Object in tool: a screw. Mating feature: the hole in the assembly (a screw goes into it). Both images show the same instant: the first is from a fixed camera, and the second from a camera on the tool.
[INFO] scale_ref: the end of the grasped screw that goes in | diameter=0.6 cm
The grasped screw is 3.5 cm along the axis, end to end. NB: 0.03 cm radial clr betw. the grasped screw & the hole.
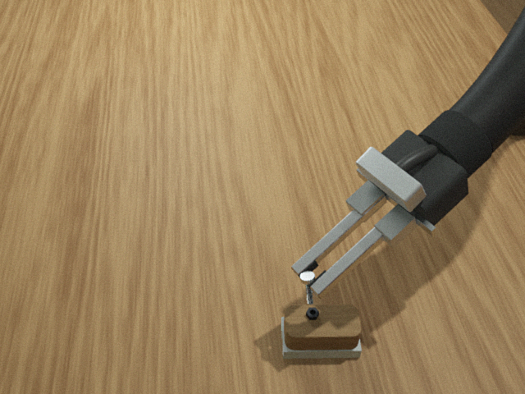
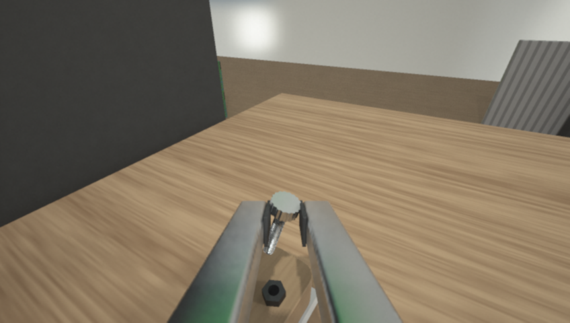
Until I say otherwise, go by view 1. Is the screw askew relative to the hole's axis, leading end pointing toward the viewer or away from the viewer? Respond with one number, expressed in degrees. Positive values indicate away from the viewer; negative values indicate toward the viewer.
-11.8
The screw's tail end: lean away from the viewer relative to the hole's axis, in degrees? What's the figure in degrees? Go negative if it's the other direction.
11.8
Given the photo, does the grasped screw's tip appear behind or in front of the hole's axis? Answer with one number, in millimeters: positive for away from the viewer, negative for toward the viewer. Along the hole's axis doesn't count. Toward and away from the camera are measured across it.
-6.7
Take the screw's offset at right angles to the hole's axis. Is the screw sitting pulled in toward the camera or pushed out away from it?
Pulled in toward the camera, 6.7 mm.
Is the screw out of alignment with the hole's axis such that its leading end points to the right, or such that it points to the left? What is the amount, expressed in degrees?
10.5° right
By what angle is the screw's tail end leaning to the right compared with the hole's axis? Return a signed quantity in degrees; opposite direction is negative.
-10.5
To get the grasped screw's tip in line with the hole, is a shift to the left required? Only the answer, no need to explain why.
No
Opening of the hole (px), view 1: (312, 312)
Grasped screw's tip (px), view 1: (310, 302)
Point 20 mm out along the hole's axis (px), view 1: (314, 301)
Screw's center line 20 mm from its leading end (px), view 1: (308, 287)
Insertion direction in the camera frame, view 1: [-0.01, 0.71, 0.70]
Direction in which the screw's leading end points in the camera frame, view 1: [0.13, 0.84, 0.52]
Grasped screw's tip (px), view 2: (268, 250)
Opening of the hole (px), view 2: (273, 290)
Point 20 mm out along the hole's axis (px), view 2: (272, 268)
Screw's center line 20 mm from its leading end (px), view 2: (277, 224)
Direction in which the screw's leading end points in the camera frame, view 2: [-0.27, 0.81, 0.51]
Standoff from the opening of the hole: 25.4 mm
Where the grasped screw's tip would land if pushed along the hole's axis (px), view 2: (269, 278)
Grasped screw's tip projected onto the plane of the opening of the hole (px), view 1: (309, 317)
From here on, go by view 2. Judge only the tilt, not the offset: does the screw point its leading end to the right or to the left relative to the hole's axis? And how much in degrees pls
15.5° left
